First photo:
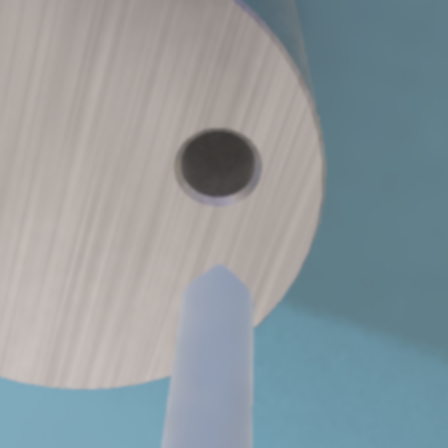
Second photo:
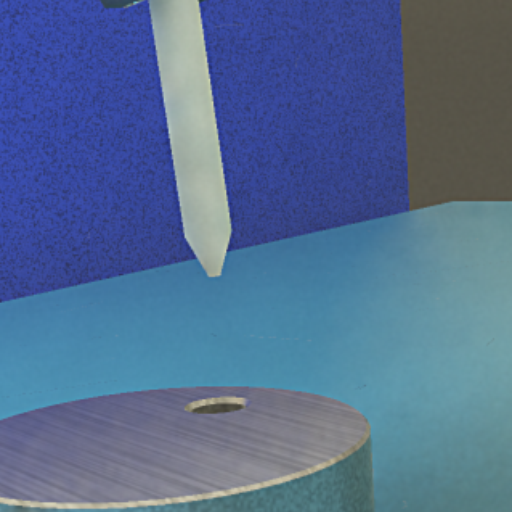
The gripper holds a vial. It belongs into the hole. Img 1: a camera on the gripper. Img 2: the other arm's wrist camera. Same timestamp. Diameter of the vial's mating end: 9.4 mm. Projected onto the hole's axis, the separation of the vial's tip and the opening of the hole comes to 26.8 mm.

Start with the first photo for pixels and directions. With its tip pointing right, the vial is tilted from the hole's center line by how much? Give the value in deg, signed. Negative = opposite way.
2.4
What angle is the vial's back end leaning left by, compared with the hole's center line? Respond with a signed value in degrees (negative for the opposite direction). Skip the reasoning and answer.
2.4
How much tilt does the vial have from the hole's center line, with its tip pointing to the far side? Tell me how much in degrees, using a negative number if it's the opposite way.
2.9
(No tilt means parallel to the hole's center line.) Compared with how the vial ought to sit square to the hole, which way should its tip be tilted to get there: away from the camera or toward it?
Toward it
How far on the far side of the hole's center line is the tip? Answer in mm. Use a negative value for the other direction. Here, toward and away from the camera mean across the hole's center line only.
1.8
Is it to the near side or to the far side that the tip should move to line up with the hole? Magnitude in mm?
1.8 mm to the near side
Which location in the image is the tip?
(219, 271)
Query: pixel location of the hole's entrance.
(218, 168)
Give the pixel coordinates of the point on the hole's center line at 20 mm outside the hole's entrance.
(218, 233)
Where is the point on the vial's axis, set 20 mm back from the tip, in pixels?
(213, 356)
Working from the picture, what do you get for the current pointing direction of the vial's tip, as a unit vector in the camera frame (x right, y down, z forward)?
[0.06, -0.49, 0.87]
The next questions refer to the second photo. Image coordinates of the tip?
(214, 275)
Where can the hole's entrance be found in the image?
(217, 405)
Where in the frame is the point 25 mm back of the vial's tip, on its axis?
(195, 149)
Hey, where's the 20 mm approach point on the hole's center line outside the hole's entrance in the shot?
(209, 309)
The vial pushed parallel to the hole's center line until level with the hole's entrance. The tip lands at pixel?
(225, 405)
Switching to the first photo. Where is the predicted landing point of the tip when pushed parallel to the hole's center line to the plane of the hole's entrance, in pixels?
(219, 178)
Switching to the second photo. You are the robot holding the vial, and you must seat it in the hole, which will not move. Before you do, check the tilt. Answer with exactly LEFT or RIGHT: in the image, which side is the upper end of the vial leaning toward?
LEFT
